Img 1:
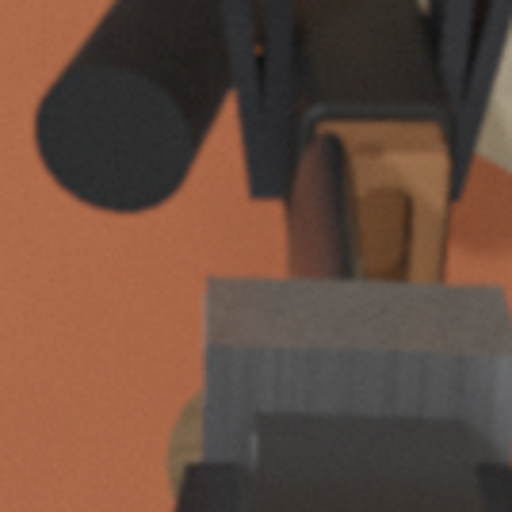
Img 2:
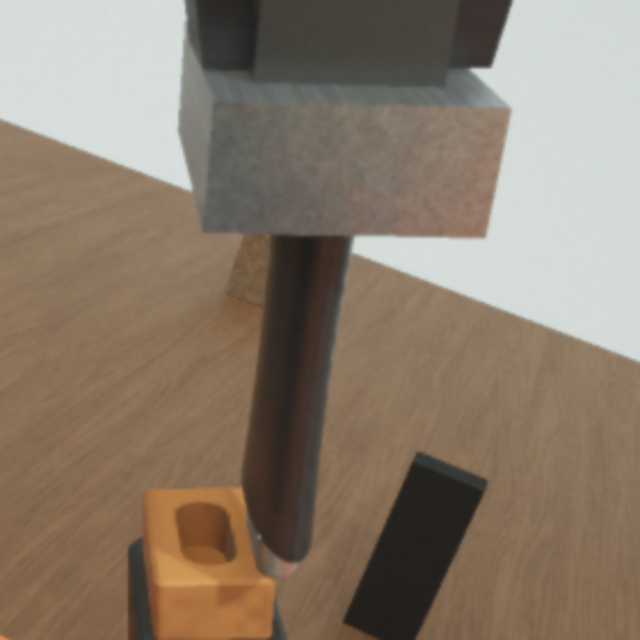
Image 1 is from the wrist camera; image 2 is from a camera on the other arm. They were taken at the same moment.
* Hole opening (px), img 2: (205, 530)
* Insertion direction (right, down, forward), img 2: [0.01, 0.91, 0.43]
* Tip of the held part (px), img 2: (270, 545)
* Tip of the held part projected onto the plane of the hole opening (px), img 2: (269, 550)
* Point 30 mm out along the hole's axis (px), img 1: (424, 456)
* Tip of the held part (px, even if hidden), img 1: (319, 211)
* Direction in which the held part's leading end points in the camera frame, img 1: [0.04, -0.36, 0.93]
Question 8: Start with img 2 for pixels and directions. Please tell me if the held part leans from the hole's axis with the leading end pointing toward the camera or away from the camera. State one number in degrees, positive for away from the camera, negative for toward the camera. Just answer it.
4
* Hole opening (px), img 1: (381, 246)
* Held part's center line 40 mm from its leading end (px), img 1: (347, 464)
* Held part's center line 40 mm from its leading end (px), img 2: (321, 130)
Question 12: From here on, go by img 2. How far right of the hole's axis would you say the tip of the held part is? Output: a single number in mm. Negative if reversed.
6.2
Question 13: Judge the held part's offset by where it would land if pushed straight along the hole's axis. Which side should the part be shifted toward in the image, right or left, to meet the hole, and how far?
Left, 6.2 mm
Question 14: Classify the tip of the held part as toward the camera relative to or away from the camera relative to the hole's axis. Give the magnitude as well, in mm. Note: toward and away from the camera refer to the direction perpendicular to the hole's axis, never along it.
Toward, 2.9 mm
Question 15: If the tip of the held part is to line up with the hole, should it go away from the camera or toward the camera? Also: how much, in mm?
Away, 2.9 mm
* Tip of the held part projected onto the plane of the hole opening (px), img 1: (318, 208)
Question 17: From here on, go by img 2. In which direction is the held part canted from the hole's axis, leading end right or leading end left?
Left
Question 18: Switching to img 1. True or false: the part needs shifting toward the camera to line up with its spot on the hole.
False
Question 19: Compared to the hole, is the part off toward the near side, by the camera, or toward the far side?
Toward the near side, 4.9 mm.
